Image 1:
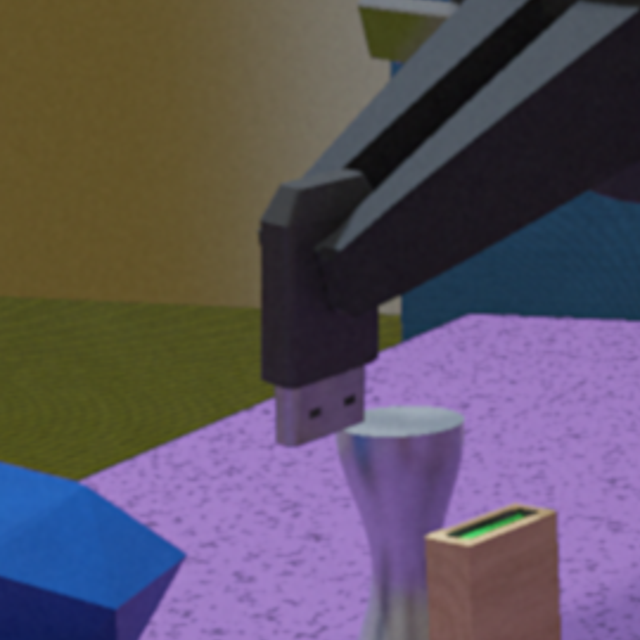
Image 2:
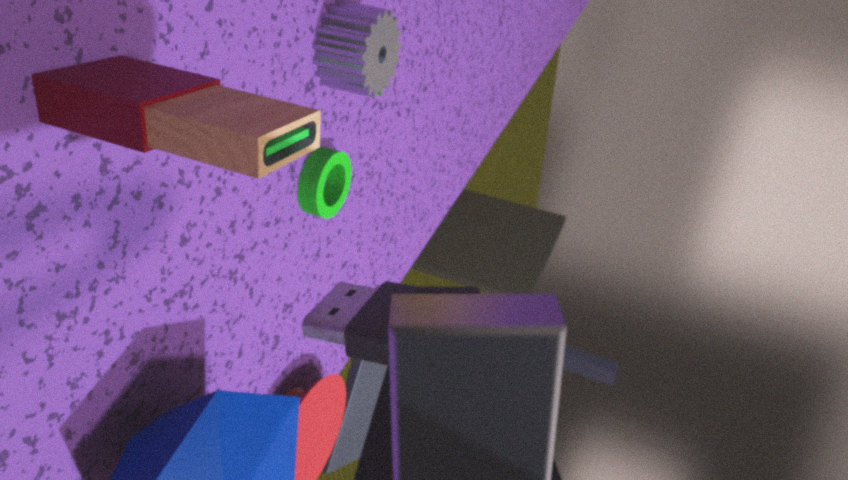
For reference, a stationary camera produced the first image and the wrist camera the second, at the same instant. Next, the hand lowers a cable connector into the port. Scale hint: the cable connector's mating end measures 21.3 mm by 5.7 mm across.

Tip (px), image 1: (320,431)
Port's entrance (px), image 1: (492,523)
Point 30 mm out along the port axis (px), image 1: (486,352)
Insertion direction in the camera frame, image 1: [0.05, 0.99, 0.15]
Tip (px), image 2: (322,308)
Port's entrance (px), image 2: (291,142)
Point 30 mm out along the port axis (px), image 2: (410,174)
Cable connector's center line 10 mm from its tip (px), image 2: (359,315)
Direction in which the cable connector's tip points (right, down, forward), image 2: [-0.94, -0.14, 0.30]
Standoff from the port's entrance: 0.011 m
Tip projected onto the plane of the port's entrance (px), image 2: (286,295)
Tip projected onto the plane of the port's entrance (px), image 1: (323,487)
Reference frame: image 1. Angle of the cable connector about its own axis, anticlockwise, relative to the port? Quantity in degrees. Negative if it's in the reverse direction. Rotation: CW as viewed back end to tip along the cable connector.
0
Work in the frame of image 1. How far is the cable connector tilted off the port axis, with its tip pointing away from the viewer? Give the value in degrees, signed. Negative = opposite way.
7
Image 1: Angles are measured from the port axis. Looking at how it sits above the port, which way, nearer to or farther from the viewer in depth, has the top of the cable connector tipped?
Toward the viewer
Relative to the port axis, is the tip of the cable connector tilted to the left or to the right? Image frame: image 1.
Left
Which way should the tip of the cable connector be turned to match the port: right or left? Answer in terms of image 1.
Right
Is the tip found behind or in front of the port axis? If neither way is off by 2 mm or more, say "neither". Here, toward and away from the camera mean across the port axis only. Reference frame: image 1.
Behind
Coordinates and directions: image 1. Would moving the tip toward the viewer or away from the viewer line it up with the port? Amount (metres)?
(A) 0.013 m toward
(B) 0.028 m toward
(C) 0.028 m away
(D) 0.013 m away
B
